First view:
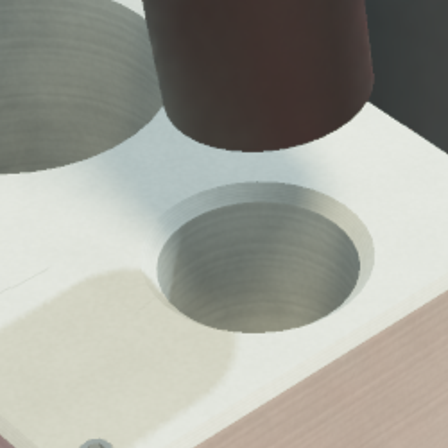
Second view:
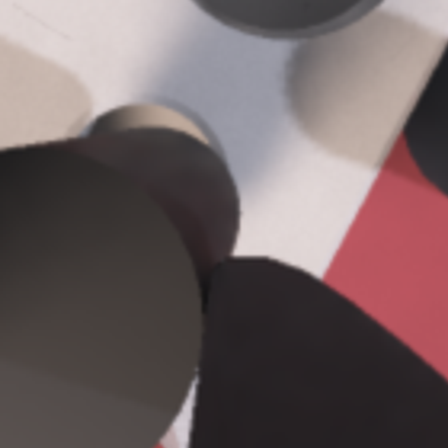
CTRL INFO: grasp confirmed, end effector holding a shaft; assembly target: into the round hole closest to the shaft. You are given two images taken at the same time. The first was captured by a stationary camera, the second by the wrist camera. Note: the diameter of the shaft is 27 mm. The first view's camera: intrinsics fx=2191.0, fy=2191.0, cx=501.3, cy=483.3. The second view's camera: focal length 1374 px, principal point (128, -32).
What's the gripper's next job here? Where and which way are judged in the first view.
Swing the shaft's rear end 6° right, pivoting on its leading end. Shift the shaft 2.3 mm left and 3.5 mm closer to the camera. Then slide it straight in.
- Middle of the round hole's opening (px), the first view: (258, 254)
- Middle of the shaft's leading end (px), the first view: (268, 87)
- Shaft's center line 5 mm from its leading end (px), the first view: (263, 54)
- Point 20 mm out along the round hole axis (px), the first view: (252, 134)
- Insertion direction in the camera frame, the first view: [-0.04, 0.69, 0.72]
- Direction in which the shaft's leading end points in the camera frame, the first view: [0.06, 0.70, 0.71]
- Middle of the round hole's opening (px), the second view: (140, 183)
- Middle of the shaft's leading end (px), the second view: (154, 212)
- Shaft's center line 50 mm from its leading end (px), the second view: (117, 245)
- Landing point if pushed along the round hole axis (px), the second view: (163, 187)
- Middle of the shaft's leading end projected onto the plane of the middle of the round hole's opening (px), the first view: (274, 237)
